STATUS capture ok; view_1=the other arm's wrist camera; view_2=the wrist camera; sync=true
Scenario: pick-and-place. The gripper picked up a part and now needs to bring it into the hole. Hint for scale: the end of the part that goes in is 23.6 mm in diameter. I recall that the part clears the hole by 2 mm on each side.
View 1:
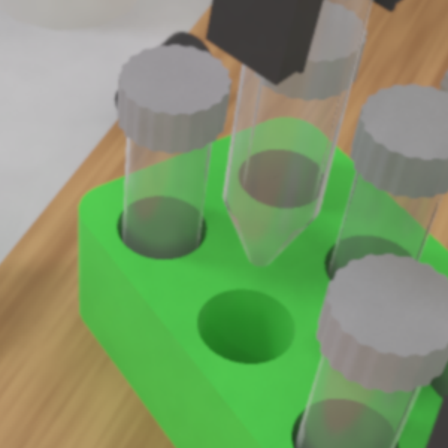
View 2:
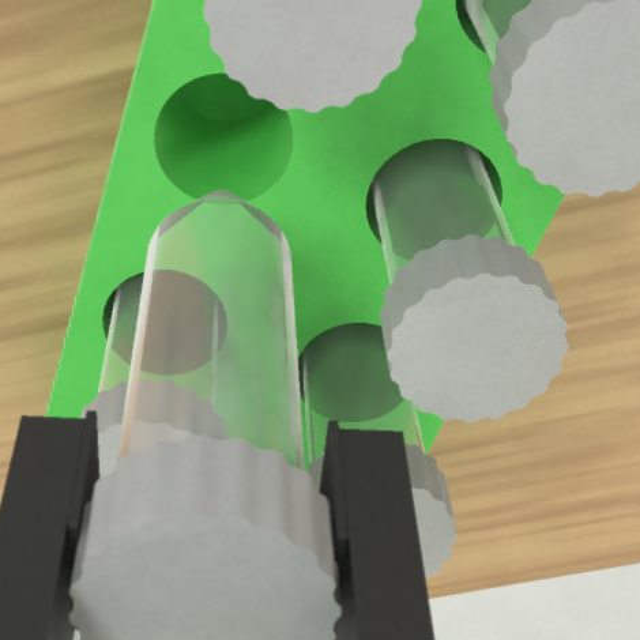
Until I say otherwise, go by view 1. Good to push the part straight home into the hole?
Yes. It's lined up and straight, so guide it straight in.
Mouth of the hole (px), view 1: (245, 325)
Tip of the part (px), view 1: (259, 258)
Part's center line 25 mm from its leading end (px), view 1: (274, 186)
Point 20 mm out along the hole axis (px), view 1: (255, 277)
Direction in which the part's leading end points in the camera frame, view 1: [0.00, 0.60, 0.80]
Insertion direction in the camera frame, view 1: [0.00, 0.60, 0.80]
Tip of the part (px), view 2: (221, 204)
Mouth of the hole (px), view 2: (223, 141)
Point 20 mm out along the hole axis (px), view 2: (221, 186)
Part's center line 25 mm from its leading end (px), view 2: (218, 275)
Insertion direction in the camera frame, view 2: [0.02, -0.60, 0.80]
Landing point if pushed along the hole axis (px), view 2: (224, 142)
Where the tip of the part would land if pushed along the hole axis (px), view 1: (246, 325)
